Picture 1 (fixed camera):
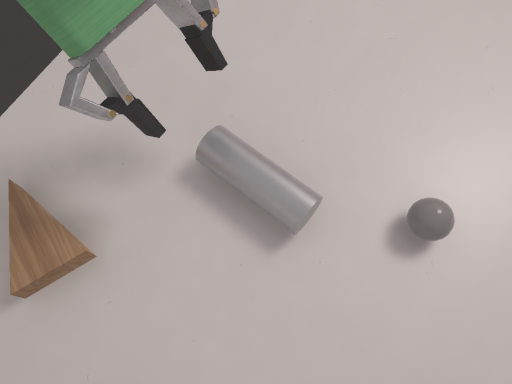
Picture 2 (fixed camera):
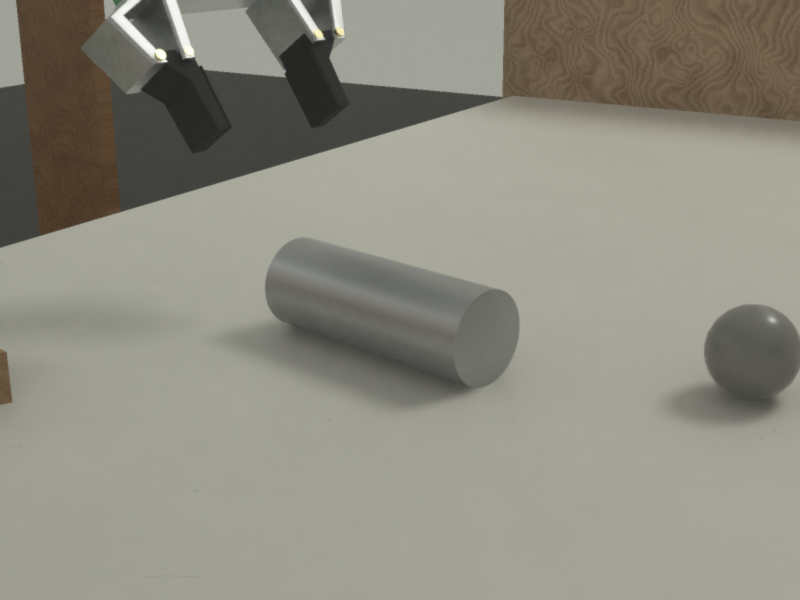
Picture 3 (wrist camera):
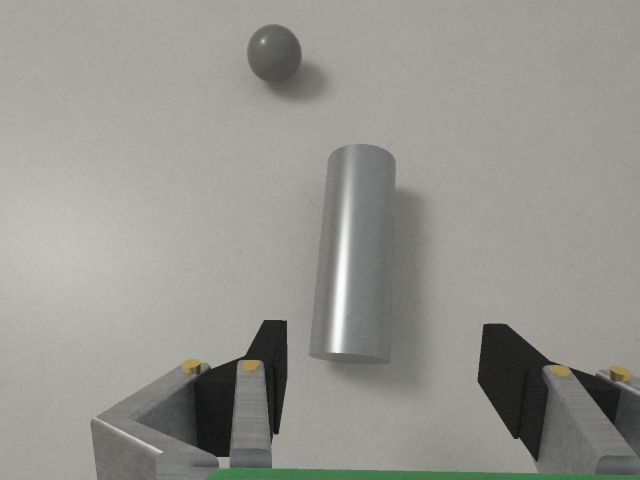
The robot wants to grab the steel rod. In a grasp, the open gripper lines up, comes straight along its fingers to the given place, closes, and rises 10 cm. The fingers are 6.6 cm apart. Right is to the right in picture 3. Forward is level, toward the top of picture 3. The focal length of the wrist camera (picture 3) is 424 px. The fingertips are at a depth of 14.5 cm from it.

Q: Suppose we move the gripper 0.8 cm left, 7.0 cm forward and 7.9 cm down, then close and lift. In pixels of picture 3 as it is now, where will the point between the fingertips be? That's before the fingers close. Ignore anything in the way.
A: (344, 244)

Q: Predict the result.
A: It's held firmly, and lifts cleanly.

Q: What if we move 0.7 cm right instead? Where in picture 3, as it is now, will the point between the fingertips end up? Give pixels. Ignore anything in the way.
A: (404, 351)

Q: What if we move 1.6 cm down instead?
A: (377, 356)
